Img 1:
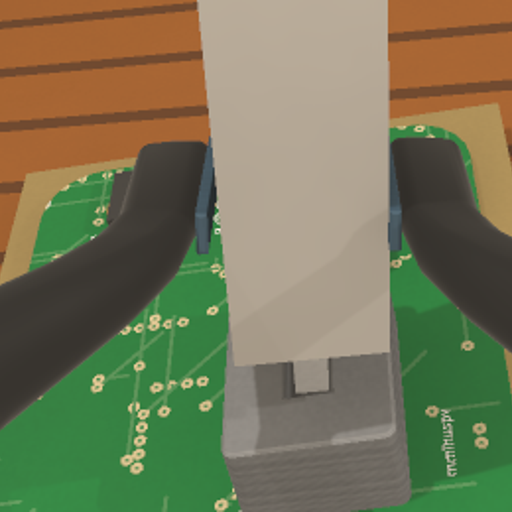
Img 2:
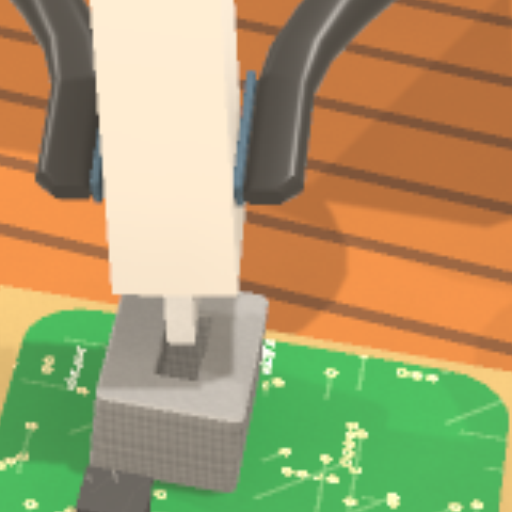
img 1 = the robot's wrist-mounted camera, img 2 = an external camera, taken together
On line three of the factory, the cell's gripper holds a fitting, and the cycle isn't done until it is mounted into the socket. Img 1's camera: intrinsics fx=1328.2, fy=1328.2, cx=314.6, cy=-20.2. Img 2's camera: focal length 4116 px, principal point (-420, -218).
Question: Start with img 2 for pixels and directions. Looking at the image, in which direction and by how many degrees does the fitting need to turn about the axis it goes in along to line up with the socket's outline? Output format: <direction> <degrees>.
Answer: clockwise 4
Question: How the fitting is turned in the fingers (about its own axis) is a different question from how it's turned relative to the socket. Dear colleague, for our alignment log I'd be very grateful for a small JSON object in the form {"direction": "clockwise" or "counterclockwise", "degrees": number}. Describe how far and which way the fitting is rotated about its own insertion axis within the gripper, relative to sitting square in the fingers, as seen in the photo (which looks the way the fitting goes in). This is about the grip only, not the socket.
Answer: {"direction": "counterclockwise", "degrees": 4}
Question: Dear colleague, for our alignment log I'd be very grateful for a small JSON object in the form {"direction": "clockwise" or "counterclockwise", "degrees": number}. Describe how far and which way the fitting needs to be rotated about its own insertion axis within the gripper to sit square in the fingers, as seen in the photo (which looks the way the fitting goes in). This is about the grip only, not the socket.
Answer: {"direction": "clockwise", "degrees": 4}
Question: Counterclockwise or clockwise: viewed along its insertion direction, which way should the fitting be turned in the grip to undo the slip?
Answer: It should be turned clockwise in the grip.
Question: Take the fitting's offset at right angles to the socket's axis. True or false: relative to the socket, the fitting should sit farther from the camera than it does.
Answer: False
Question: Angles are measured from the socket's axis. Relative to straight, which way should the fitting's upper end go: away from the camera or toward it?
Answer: Its upper end should go toward the camera.
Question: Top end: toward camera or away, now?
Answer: away
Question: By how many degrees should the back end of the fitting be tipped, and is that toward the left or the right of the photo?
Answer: 8°, toward the right.
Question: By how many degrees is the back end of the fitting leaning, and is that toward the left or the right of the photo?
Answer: 8°, toward the left.
